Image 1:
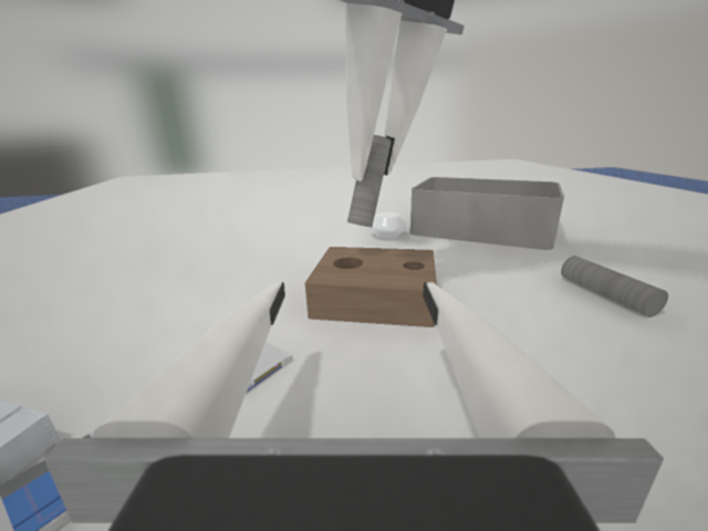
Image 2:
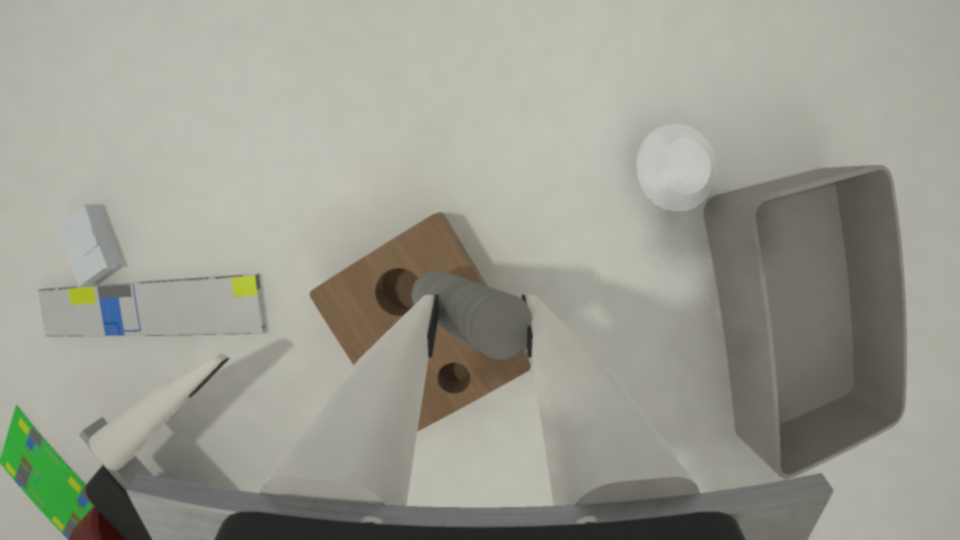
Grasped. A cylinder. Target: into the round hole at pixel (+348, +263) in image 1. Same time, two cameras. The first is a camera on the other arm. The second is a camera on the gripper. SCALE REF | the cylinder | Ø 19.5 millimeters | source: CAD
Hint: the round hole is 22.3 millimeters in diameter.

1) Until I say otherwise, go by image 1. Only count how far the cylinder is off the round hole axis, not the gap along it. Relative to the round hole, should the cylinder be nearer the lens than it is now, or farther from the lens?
Nearer
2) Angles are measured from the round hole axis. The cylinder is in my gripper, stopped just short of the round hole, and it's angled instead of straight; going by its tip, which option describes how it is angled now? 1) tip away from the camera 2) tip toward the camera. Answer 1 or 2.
2
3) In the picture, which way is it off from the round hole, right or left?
right
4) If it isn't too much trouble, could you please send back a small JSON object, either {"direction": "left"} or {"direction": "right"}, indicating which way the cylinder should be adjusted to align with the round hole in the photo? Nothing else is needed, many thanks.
{"direction": "left"}
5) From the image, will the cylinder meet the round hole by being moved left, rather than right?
Yes
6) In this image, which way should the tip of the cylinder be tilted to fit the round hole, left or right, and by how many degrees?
Right, 14 degrees
